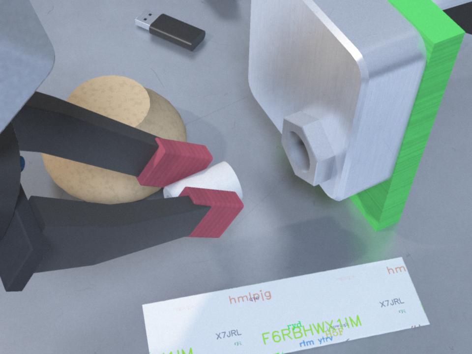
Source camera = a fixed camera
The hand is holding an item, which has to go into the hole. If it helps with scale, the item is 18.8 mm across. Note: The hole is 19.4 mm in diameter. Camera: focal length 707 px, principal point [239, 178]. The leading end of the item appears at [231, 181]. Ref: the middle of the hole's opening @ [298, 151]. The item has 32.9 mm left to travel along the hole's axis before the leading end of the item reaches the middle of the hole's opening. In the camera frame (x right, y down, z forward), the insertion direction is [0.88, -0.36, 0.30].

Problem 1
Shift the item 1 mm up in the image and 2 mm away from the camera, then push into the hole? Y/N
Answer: No. That move goes the wrong way. Shift the item 1 mm up in the image and 2 mm toward the camera. Then guide it straight in.

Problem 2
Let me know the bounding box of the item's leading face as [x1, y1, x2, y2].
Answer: [221, 161, 242, 201]

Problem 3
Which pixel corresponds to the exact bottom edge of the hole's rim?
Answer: [306, 172]

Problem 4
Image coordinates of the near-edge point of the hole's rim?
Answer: [306, 148]

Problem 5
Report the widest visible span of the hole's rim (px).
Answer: 44 px

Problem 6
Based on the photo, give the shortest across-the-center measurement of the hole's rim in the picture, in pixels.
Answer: 17 px

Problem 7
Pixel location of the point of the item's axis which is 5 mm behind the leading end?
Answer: [221, 186]

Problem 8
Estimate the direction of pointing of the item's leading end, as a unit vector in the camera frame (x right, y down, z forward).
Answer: [0.87, -0.39, 0.32]

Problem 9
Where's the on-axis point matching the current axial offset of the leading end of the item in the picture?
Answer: [231, 178]

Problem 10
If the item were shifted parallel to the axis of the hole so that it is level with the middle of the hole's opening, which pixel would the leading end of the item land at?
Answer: [297, 154]

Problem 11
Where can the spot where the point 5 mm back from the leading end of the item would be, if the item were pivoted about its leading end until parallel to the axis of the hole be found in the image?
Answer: [221, 185]

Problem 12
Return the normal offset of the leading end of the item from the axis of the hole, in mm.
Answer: 2 mm

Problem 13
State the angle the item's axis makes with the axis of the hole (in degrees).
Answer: 2 degrees
